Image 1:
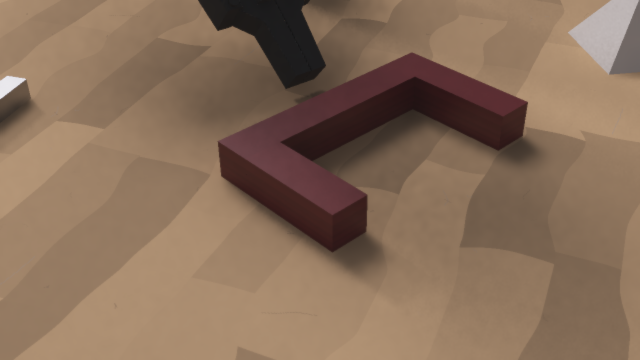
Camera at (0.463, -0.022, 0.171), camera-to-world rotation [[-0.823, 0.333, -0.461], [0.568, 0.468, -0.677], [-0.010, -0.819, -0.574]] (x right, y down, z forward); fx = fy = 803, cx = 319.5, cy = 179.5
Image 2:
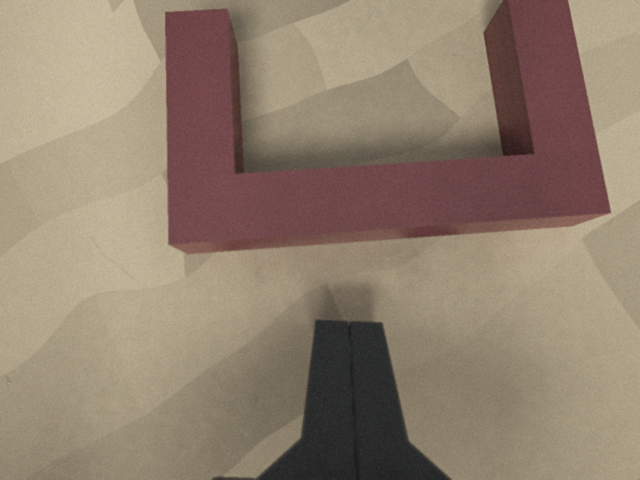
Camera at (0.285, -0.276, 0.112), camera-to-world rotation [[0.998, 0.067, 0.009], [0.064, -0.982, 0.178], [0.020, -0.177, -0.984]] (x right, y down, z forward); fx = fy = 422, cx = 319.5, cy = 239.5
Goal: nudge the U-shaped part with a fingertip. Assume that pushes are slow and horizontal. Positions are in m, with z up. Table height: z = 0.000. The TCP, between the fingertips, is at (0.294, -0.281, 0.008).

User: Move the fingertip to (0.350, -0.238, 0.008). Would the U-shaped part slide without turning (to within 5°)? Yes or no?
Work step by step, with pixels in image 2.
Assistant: The push goes from (346, 339) to (572, 182).
In image 2, it goes mostly right.
The center of mass is at (379, 152).
The push's line passes below the center of mass.
Pushing right, below the center of mass, turns it counterclockwise.
Answer: No
